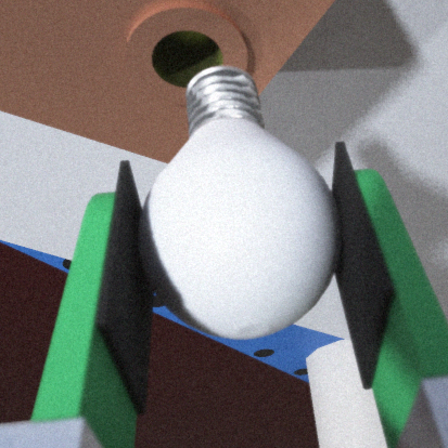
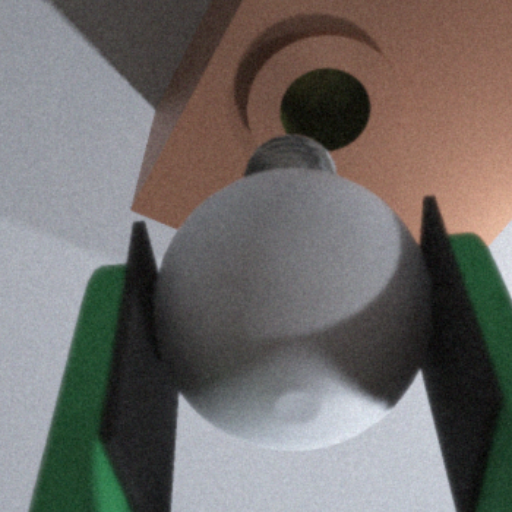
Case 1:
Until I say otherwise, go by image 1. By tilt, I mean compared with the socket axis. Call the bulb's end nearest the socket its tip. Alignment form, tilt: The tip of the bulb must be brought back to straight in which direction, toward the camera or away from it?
The tip must be brought back 2.7° away from the camera.
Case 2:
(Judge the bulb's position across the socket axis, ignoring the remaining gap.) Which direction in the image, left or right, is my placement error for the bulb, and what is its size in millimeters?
Right, 7 mm
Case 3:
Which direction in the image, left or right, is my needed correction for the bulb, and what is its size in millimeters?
Left, 7 mm
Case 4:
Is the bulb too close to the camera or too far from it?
Too close
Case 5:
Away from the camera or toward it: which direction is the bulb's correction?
Away from the camera.
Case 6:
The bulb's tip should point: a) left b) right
b
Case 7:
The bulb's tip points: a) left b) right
a
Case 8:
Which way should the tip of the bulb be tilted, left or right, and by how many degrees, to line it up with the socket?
Right, 2.3 degrees
